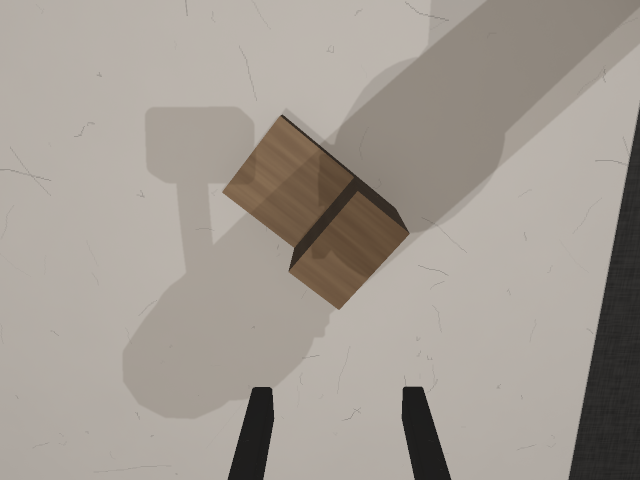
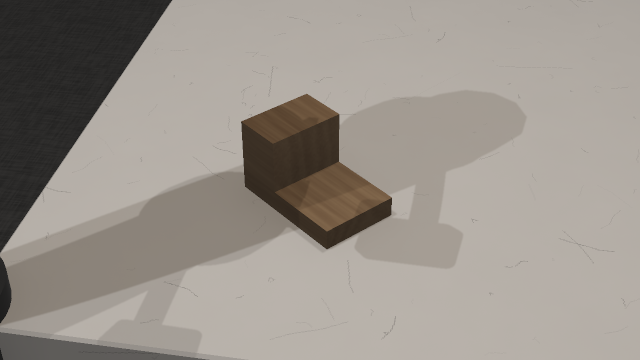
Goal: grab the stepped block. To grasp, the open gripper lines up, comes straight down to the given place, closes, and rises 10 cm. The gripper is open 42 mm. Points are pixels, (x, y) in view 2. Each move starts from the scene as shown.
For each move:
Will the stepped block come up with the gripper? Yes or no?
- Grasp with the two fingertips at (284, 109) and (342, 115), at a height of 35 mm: No
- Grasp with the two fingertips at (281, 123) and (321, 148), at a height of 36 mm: Yes
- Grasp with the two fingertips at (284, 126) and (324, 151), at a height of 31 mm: Yes
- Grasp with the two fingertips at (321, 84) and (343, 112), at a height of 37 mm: No
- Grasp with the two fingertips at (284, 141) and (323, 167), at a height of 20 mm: Yes
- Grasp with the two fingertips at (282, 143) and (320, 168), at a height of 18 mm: Yes
